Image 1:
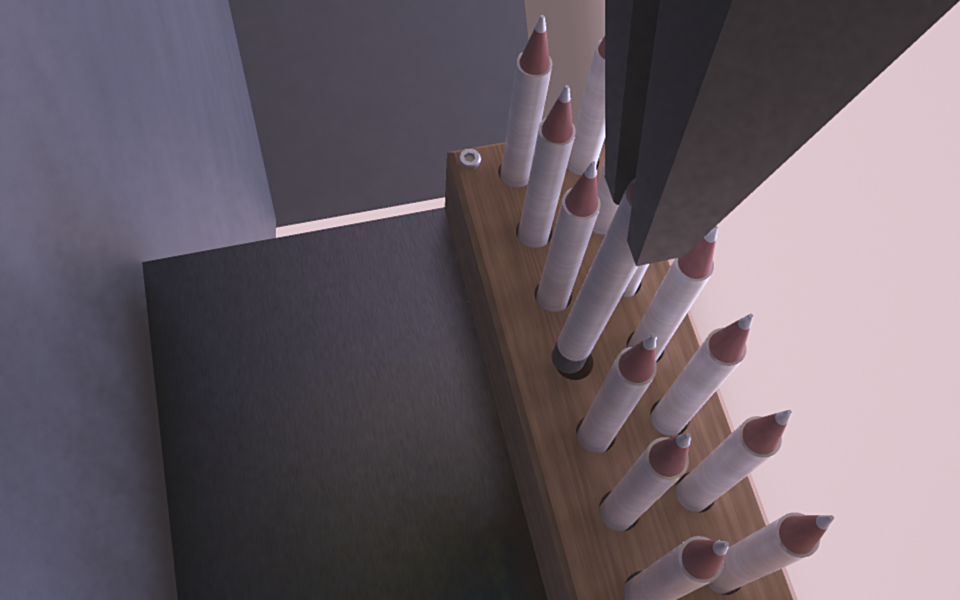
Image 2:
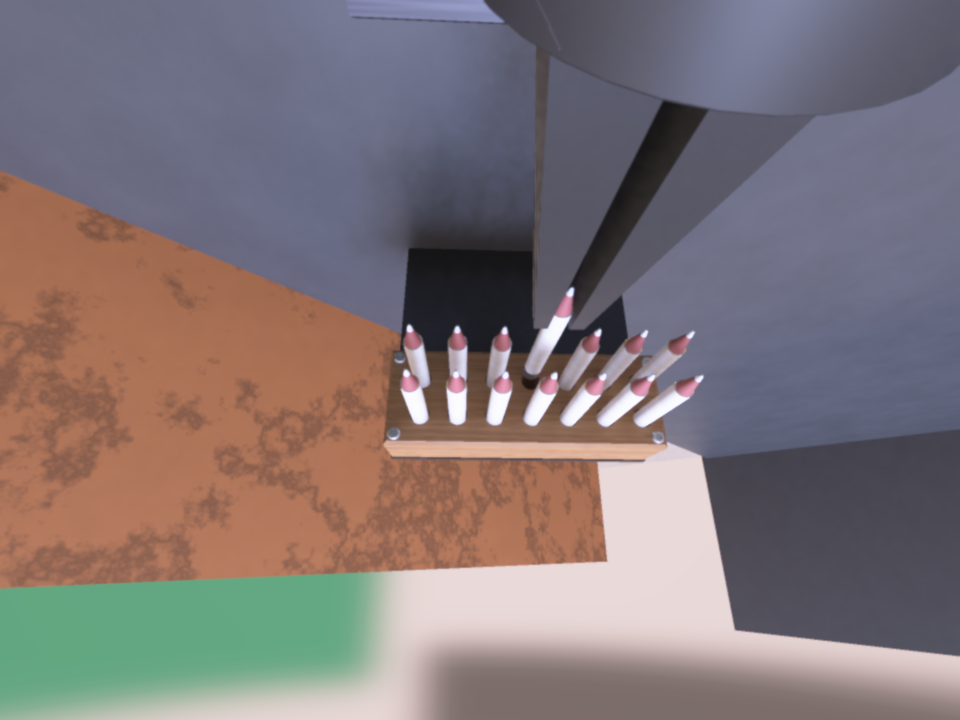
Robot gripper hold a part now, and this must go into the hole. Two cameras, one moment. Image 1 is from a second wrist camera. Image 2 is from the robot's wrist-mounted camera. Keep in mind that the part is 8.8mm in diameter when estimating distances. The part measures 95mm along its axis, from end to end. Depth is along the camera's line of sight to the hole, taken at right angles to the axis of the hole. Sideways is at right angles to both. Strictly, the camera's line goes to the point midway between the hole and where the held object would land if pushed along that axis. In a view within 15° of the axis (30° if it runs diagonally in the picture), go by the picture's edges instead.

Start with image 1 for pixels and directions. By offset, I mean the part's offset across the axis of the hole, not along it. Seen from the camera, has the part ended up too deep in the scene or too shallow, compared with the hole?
Too shallow
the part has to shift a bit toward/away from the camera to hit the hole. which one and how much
away, 2.4 mm
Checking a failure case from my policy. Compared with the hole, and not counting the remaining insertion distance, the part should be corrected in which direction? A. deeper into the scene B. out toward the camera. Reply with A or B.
A
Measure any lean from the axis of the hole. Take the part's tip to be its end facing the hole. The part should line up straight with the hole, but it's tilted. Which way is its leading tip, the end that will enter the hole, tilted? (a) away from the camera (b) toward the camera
b
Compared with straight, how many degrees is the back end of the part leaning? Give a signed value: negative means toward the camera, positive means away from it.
+2°
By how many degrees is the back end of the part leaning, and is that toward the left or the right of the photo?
2°, toward the right.
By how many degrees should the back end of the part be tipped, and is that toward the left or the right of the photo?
2°, toward the left.
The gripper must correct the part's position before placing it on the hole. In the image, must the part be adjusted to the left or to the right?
To the right
